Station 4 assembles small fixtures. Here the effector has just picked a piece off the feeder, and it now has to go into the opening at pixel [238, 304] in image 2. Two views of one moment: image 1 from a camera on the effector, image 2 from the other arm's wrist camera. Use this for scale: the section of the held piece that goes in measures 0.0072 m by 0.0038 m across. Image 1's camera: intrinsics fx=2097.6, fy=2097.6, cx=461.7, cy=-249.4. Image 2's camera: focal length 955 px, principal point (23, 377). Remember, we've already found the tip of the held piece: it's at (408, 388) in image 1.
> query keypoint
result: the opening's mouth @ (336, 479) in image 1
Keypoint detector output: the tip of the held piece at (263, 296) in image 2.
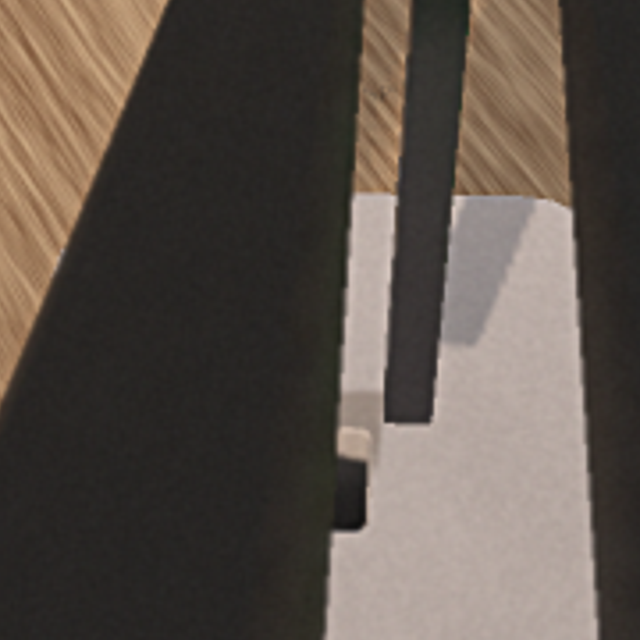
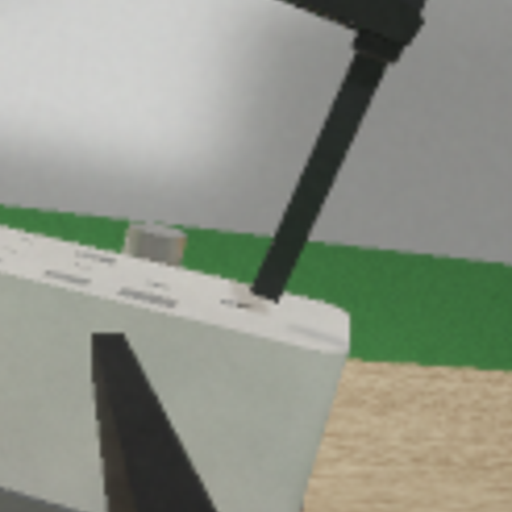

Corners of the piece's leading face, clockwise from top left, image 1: (385, 350), (432, 352), (432, 427), (383, 425)
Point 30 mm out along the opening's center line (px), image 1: (326, 276)
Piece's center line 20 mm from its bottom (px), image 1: (422, 216)
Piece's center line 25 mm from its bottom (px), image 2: (308, 197)
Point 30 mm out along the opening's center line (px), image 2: (270, 182)
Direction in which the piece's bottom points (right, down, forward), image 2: [-0.30, 0.86, 0.42]
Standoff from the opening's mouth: 4.7 mm
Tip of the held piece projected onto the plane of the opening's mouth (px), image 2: (258, 315)
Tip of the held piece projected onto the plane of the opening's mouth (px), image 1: (408, 417)

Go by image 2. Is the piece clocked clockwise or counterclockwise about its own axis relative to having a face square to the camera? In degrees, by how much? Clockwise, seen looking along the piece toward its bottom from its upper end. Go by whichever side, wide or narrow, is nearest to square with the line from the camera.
Hard to tell from this view: somewhere between 41° clockwise and 21° counterclockwise. A closer look or another angle would help.

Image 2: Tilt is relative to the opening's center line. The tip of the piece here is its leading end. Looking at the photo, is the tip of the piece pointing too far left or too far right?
It's pointing too far left.

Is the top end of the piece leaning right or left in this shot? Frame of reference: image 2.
Right.

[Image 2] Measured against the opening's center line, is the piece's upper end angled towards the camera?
Yes

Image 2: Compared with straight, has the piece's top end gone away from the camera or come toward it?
Toward

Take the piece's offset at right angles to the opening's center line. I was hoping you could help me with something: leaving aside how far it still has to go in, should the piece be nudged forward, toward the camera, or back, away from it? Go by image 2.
back

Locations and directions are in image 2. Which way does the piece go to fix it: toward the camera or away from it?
Away from the camera, 5.8 mm.

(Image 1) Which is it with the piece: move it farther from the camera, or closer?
Move it closer to the camera, 5.1 mm.

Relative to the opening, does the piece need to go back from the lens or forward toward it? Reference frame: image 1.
Forward toward the lens, 5.1 mm.
